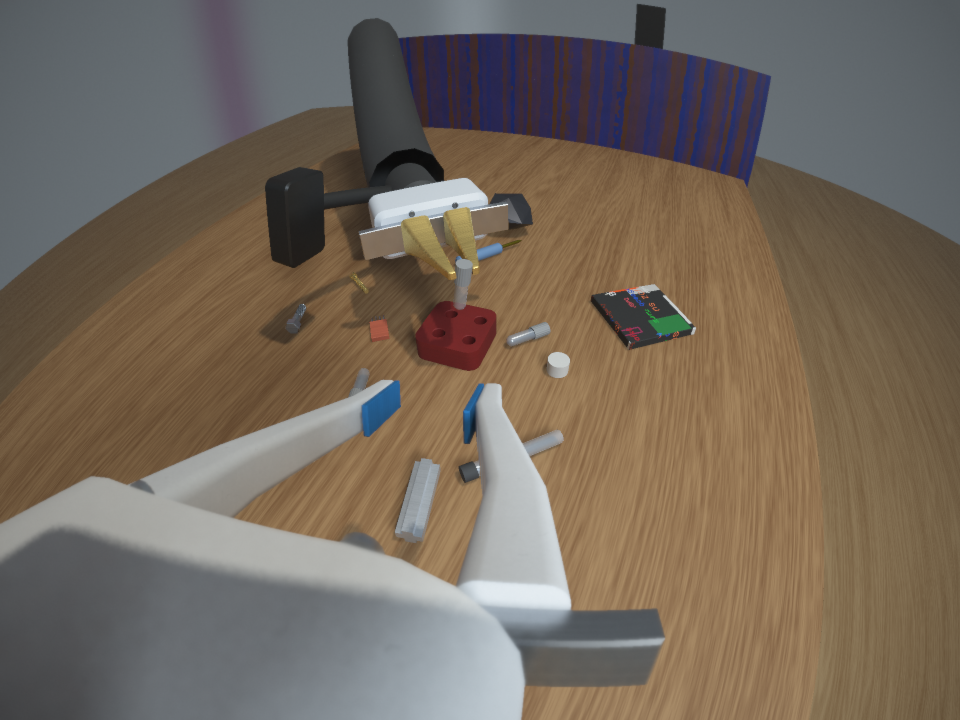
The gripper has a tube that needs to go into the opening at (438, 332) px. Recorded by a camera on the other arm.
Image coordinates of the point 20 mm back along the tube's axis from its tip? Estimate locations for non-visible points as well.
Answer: (461, 286)
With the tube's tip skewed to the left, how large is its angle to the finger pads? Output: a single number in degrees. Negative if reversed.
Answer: 7
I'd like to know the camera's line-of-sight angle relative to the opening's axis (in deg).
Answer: 50
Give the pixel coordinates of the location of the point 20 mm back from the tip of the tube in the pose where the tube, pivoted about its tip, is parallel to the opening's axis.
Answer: (457, 284)
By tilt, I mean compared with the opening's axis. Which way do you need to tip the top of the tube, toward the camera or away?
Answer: away
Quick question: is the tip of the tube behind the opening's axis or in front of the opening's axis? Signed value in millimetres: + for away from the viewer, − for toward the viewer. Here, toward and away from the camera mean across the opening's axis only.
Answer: -16.4
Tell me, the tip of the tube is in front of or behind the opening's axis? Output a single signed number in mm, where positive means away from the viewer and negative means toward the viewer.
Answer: -16.4
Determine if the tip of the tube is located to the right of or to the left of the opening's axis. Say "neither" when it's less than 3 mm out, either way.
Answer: Right
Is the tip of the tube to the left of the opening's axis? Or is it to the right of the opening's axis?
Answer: Right
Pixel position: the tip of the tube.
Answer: (459, 308)
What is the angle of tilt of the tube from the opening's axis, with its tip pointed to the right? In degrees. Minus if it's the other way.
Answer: -7
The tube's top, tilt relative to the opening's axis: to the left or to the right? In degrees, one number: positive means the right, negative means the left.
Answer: 7
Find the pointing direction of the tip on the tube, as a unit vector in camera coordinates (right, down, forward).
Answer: [-0.10, 0.65, 0.75]
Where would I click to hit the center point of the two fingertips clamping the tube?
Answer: (464, 273)
